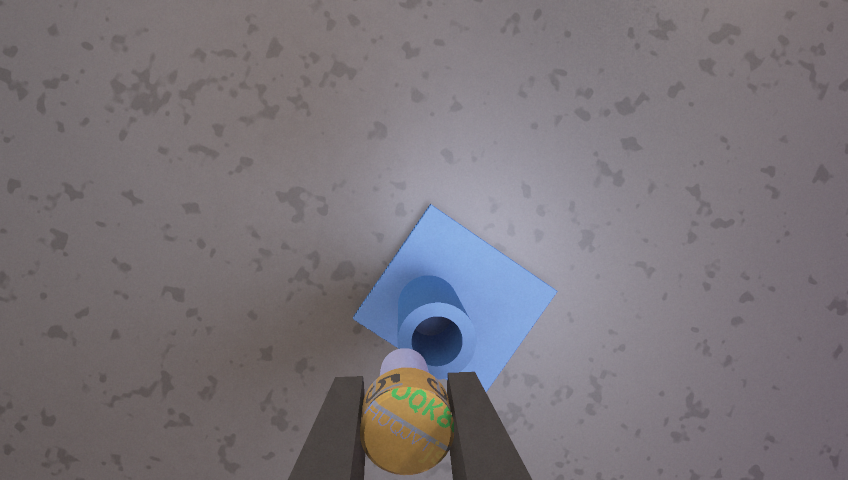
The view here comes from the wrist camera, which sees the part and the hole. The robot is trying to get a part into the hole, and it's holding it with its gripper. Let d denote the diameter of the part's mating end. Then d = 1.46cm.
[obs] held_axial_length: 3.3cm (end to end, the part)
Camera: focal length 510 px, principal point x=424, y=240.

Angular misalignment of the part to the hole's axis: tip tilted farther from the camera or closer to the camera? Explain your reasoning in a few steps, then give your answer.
If it were straight, the part would be seen about 20° from end-on
It's seen about 23° from end-on
Its rear end leans 23 - 20 = 3° farther from the camera, so its tip points closer to the camera
Final answer: Closer
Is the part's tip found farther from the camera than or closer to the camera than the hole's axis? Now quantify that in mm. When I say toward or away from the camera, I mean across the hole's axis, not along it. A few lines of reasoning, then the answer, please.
Tip at x=404, y=370, hole at x=437, y=341
Gap along the axis ≈ 13.0 mm
Pushed straight in, it lands at x=403, y=355
Its miss has a component of 8.8 px farther from the camera
Scale that way ≈ 3.21 px/mm
Offset = 8.8 / 3.21 = 2.7 mm
Final answer: 2.7 mm farther
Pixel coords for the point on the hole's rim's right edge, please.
x=462, y=337
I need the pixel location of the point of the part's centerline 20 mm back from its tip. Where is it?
x=405, y=404
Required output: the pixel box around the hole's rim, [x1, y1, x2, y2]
[411, 316, 462, 366]
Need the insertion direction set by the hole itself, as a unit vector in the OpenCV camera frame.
[-0.05, -0.10, 0.99]
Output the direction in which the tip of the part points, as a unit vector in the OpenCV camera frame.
[-0.06, -0.15, 0.99]
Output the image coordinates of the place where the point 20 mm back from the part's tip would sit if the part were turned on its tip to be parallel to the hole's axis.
x=404, y=400
